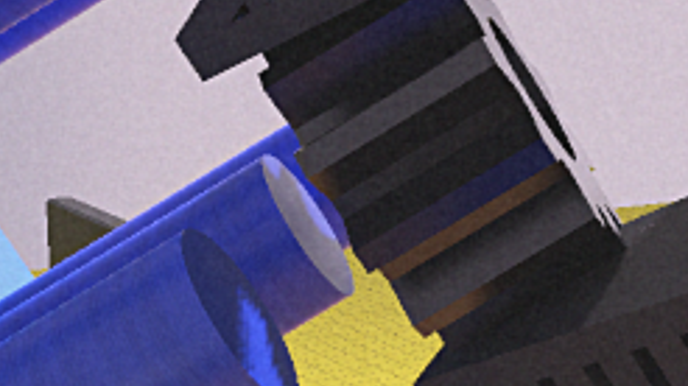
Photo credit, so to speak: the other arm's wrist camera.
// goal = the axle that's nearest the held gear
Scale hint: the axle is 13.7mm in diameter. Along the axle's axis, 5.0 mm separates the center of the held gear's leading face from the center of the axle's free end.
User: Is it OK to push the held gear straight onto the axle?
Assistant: Yes. It's lined up and straight, so guide it straight on.
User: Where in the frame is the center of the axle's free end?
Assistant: (309, 224)
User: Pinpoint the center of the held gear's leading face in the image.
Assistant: (359, 194)
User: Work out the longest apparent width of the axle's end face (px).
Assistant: 164
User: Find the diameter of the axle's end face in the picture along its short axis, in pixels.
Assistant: 35
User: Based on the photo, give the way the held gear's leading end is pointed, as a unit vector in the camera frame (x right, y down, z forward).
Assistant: [-0.86, 0.51, 0.08]
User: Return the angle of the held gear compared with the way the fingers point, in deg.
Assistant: 29
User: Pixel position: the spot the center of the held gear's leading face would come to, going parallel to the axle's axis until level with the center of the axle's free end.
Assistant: (309, 225)
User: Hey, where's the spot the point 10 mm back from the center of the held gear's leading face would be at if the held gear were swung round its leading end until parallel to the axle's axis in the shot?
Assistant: (461, 132)
